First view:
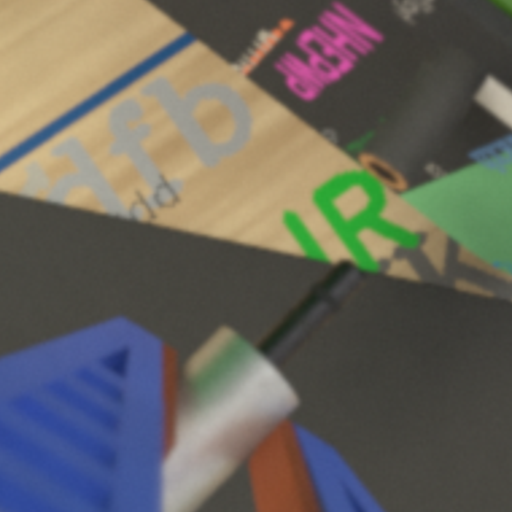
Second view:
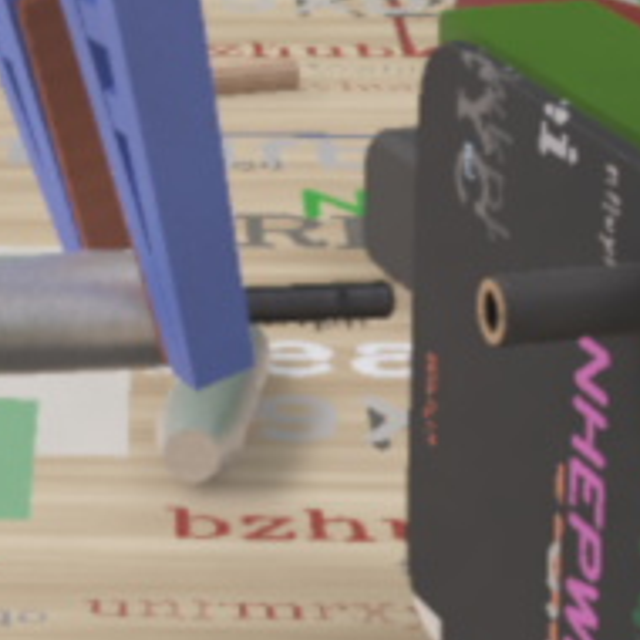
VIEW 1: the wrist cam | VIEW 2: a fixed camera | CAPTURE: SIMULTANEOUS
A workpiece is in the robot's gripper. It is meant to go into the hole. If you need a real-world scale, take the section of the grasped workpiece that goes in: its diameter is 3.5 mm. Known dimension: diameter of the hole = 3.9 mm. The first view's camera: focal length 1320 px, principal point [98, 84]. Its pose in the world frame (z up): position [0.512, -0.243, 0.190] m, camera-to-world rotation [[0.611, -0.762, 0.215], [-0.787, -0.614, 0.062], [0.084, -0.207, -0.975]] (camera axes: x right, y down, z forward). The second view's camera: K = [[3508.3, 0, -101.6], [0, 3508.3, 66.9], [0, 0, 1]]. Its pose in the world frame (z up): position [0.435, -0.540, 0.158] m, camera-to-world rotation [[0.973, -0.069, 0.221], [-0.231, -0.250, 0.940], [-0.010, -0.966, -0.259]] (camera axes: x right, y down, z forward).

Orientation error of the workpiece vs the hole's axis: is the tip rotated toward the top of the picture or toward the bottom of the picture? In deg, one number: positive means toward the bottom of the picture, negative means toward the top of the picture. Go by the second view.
2.8
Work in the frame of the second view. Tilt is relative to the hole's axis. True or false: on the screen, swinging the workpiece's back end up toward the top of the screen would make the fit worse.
True
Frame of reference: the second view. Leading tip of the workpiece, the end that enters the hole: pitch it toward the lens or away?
Away
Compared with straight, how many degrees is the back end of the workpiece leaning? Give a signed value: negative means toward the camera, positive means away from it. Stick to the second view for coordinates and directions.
+8.0°
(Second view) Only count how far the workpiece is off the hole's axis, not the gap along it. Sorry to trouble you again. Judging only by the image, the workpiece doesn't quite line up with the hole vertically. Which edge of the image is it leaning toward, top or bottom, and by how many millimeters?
Top, 1.8 mm
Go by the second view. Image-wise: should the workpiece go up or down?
Down
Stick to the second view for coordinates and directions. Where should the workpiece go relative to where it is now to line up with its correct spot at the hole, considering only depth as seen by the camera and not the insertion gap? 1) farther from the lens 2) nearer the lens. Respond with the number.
1
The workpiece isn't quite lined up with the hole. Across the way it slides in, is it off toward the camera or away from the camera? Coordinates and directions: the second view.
toward
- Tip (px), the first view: [356, 267]
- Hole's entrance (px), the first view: [383, 172]
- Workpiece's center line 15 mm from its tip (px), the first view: [252, 372]
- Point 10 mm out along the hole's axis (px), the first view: [328, 247]
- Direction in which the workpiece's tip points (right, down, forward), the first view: [0.72, -0.66, 0.20]
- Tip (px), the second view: [392, 299]
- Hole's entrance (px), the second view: [491, 311]
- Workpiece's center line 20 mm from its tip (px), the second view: [165, 308]
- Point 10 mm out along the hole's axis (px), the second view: [385, 321]
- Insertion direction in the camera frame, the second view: [0.97, -0.07, 0.22]
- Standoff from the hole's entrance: 10.6 mm
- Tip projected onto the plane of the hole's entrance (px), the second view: [505, 289]
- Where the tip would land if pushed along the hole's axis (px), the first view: [414, 185]
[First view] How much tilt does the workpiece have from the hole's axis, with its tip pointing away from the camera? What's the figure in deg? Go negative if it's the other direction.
1.3
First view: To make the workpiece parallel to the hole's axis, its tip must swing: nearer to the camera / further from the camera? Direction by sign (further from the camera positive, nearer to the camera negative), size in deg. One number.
-1.3
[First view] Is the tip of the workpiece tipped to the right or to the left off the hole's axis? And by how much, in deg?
8.3° right
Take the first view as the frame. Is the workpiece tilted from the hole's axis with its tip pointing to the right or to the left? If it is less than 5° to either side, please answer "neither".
Right
